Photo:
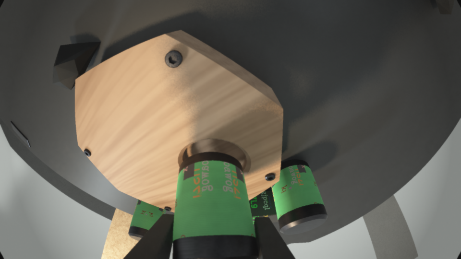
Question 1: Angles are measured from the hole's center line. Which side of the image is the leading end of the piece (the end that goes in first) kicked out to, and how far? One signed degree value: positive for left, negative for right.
5°
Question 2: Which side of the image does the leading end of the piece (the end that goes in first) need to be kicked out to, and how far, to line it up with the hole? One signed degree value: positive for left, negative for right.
-5°
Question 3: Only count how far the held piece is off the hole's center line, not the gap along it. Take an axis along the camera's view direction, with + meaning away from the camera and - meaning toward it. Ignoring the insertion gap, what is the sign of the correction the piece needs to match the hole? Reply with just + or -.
-
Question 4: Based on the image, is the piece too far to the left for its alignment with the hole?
Yes
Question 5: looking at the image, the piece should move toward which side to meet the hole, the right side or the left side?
the right side
